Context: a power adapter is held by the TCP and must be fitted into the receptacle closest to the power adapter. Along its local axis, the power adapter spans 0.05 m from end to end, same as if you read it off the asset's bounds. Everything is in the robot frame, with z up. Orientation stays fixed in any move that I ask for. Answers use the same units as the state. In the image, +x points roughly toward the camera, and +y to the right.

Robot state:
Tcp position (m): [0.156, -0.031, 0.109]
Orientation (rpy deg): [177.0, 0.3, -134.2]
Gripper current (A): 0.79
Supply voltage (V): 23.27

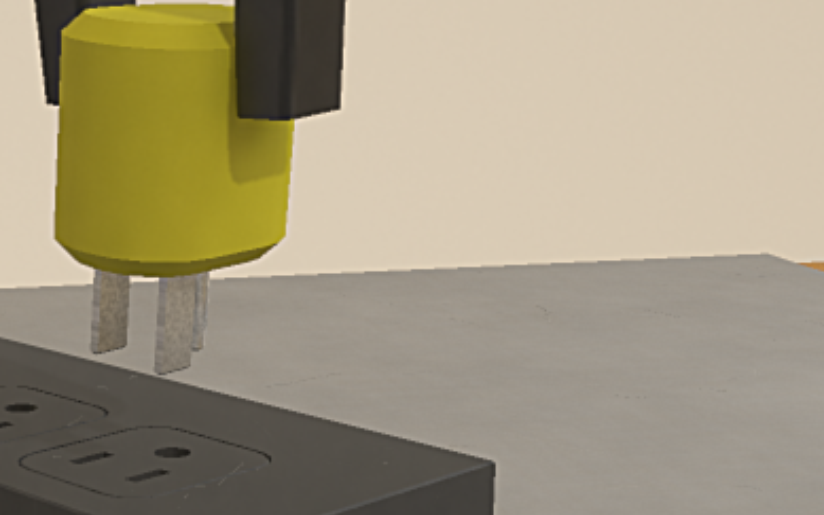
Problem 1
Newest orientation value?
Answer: [177.0, 0.3, -134.2]

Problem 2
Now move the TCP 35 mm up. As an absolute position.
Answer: [0.156, -0.031, 0.144]
